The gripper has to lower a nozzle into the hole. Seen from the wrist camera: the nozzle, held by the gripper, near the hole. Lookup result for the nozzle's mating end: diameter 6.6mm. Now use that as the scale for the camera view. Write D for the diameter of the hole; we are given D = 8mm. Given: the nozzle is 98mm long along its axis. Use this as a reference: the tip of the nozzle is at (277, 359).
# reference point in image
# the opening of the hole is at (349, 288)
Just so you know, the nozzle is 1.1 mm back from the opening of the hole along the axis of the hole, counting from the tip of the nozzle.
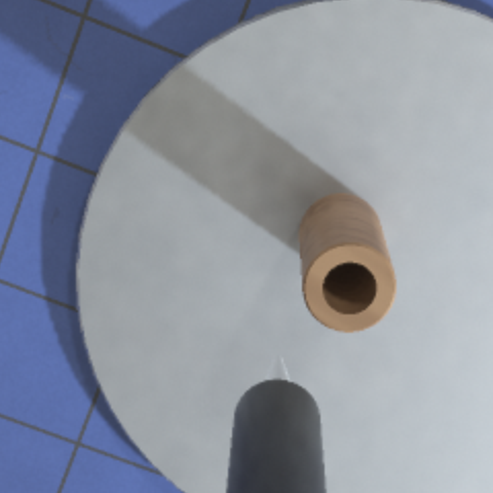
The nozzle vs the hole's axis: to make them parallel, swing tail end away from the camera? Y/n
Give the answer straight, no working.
Yes
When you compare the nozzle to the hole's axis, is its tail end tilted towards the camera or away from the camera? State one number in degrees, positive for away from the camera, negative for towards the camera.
-3
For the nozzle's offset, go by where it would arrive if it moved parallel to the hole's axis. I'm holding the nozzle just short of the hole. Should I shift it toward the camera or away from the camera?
I should shift it toward the camera.
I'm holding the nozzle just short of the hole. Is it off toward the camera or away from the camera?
It's off away from the camera.
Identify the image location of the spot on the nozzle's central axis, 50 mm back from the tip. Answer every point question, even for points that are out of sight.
(276, 481)
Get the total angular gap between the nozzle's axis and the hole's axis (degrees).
3°
